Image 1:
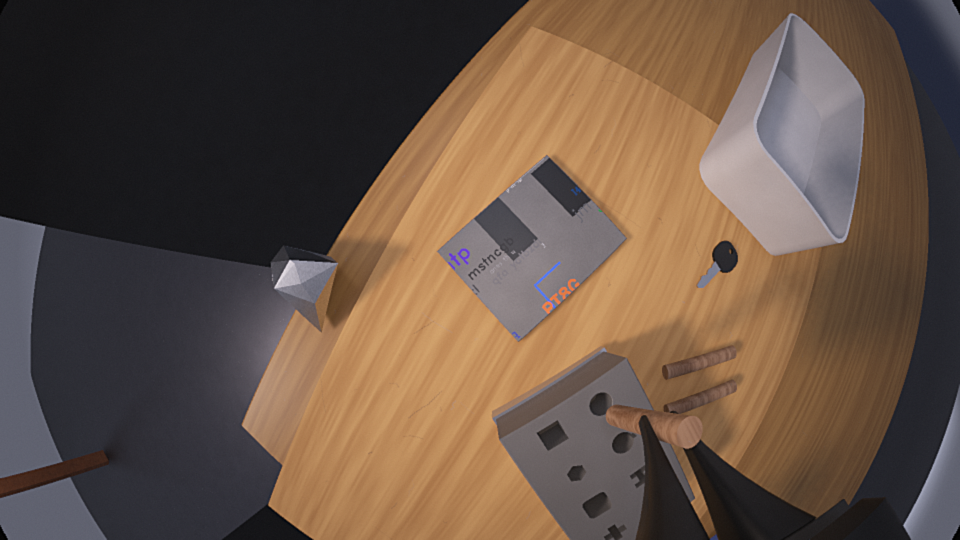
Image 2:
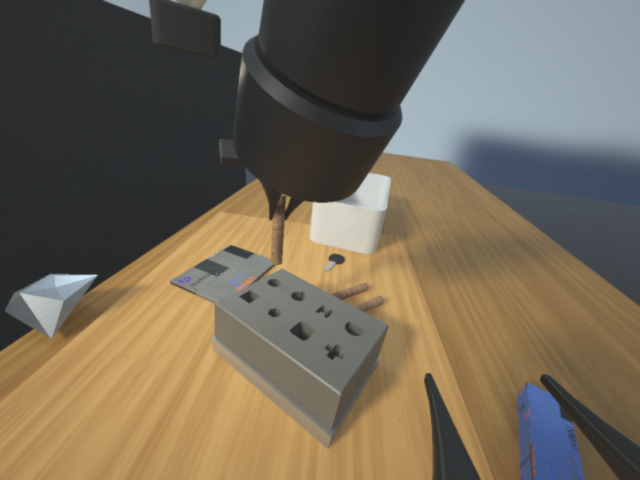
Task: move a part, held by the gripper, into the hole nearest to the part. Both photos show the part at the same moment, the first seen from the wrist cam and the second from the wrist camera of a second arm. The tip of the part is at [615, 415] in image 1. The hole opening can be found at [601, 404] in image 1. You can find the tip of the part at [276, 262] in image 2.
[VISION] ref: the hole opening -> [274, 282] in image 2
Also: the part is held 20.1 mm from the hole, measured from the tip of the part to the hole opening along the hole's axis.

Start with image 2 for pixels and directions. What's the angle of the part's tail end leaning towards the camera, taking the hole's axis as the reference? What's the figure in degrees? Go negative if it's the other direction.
-9.7
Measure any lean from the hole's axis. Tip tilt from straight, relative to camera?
9.7° toward the camera.
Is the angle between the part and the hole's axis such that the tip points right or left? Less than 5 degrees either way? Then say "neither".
neither
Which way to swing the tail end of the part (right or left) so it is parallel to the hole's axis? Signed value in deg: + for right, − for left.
2.3
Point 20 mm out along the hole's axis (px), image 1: [616, 415]
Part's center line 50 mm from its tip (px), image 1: [677, 429]
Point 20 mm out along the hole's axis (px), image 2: [276, 262]
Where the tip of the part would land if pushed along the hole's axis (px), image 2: [274, 282]
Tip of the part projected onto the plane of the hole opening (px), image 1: [600, 404]
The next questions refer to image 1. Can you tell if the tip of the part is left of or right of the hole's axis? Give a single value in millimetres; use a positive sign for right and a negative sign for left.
-0.3
